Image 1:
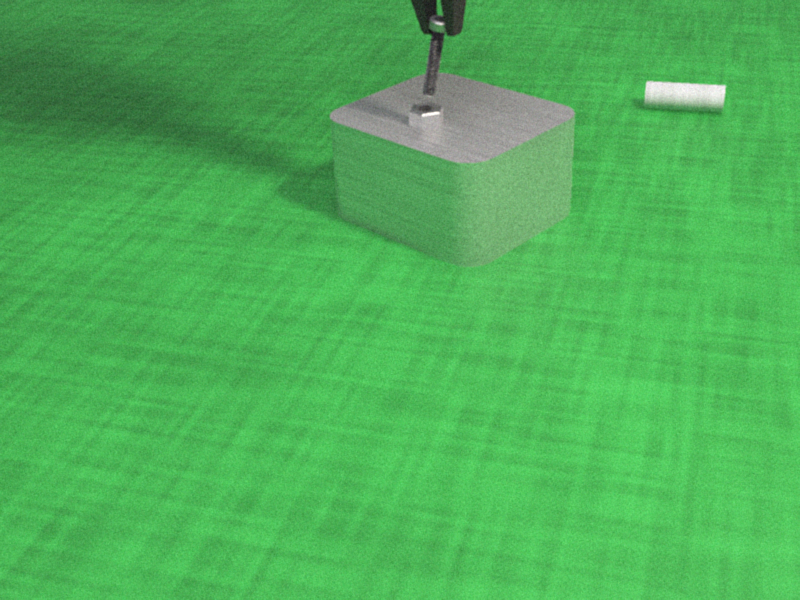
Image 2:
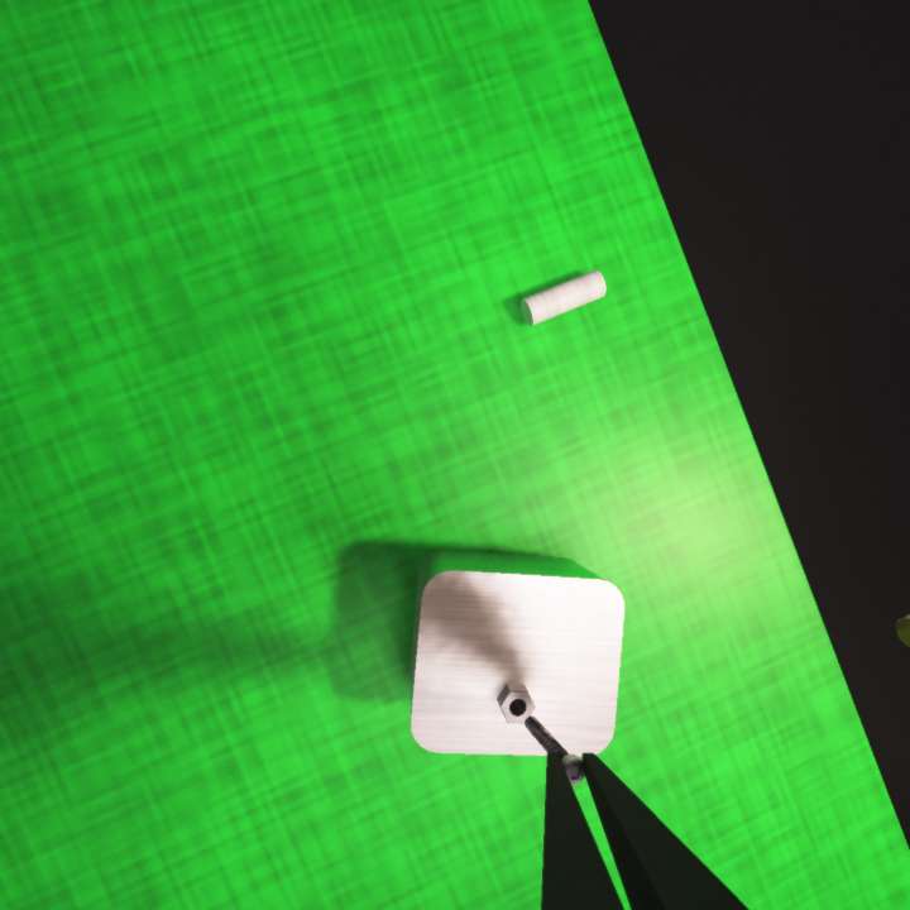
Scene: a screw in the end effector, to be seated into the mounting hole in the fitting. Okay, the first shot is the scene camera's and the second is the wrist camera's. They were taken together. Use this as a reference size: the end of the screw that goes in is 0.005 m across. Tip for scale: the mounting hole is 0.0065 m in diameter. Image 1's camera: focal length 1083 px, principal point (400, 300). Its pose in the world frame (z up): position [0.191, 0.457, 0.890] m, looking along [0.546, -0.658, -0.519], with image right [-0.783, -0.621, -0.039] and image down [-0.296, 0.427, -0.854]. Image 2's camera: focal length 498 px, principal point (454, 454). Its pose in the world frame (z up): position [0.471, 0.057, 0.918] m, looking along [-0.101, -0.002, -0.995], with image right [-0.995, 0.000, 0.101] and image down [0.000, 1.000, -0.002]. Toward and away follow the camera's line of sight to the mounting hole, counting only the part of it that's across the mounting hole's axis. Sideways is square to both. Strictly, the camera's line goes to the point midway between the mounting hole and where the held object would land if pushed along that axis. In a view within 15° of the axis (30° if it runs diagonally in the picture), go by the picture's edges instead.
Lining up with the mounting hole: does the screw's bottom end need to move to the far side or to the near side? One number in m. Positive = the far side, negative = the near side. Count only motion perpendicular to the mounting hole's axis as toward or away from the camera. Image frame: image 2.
-0.003
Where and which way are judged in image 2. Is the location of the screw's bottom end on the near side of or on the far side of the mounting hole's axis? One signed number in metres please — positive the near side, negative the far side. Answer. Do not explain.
-0.003
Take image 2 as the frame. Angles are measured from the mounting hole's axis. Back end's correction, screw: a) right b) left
b
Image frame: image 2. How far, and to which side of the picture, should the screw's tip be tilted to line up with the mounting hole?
11° to the right
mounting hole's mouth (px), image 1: (425, 108)
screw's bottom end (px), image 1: (428, 94)
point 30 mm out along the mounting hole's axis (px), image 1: (423, 30)
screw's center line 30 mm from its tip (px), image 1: (440, 19)
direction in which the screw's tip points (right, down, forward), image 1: [-0.12, 0.78, 0.62]
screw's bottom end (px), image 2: (530, 722)
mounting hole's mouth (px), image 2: (517, 707)
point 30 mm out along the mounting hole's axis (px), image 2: (540, 756)
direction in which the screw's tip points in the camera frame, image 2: [-0.30, 0.01, 0.95]
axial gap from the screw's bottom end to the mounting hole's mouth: 0.007 m
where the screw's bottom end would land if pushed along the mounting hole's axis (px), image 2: (525, 712)
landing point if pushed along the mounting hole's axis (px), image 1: (429, 111)
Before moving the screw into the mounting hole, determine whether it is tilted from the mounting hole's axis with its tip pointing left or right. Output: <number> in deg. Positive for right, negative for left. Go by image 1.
-9
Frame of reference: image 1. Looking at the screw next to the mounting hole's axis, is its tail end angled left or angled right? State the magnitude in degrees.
right, 9 deg
